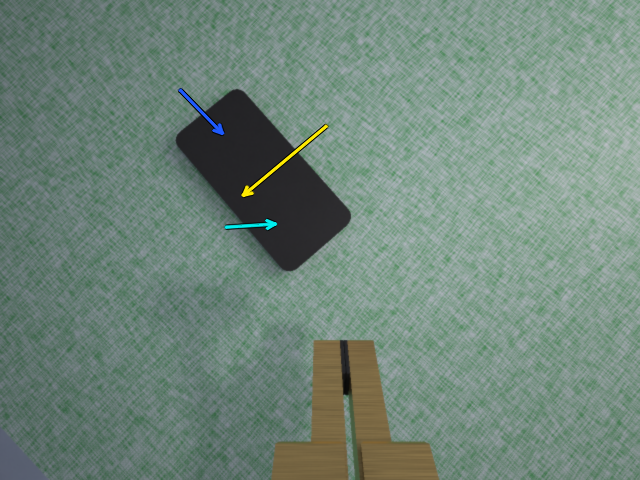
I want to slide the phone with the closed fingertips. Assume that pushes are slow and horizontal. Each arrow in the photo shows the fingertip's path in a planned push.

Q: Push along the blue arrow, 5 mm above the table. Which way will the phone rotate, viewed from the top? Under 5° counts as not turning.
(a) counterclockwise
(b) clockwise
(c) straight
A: c

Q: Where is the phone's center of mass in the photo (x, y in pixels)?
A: (263, 179)
